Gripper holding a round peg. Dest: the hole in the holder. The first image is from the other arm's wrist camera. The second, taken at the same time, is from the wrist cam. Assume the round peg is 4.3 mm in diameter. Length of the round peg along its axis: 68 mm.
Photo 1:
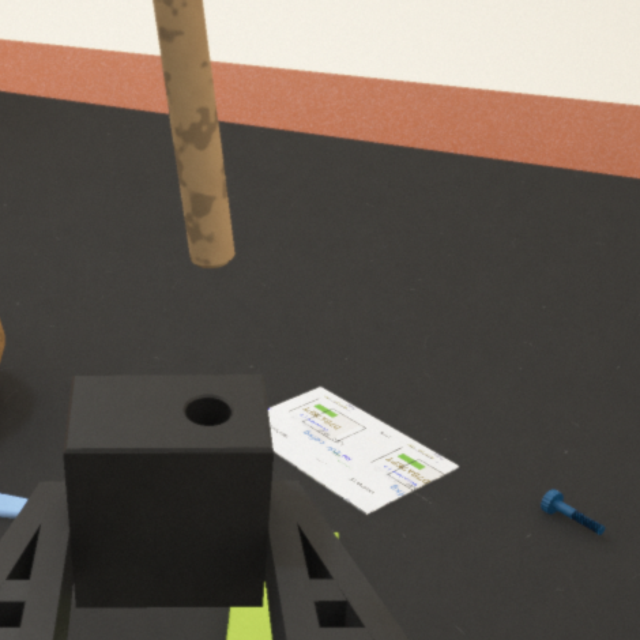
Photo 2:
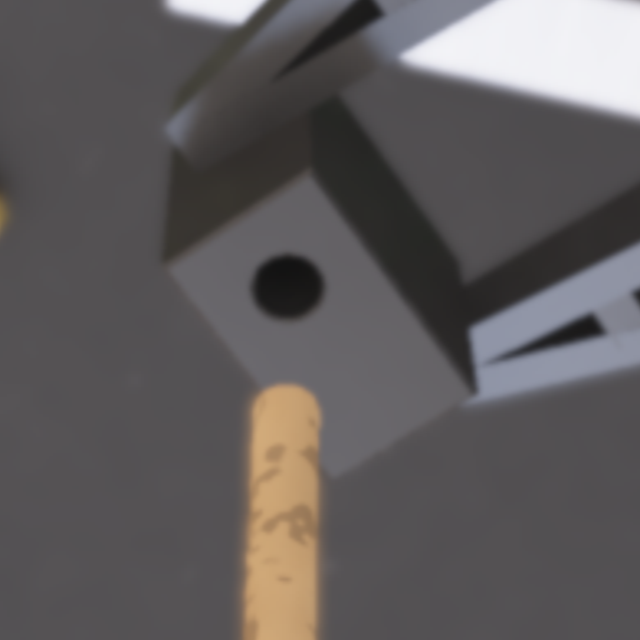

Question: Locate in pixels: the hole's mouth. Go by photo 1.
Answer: (208, 409)
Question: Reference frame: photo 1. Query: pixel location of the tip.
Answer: (213, 261)
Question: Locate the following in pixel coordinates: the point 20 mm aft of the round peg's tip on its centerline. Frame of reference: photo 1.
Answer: (185, 57)
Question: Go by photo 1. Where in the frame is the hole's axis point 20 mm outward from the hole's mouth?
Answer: (211, 249)
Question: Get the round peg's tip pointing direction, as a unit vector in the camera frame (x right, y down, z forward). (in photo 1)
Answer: [0.15, 0.87, 0.46]
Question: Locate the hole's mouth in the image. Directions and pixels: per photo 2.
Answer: (288, 288)
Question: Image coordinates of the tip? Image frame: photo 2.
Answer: (286, 405)
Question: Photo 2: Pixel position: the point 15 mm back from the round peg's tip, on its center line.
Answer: (282, 556)
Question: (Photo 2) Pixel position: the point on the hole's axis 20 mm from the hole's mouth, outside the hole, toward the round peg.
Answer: (288, 417)
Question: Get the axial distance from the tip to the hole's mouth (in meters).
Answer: 0.0186 m
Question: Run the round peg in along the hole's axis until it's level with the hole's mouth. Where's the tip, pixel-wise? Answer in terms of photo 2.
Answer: (286, 287)
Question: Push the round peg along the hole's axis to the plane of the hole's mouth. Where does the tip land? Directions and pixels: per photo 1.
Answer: (209, 409)
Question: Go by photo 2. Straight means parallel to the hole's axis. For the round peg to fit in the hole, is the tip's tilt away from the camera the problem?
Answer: No
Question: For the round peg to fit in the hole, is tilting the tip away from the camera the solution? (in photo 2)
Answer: Yes
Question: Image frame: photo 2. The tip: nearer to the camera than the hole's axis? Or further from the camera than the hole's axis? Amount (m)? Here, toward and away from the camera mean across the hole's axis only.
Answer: Nearer, 0.0001 m
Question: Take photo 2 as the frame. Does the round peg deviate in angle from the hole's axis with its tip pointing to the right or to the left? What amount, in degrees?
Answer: Right, 1°
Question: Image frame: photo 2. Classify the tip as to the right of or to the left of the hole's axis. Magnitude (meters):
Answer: Left, 0.0001 m
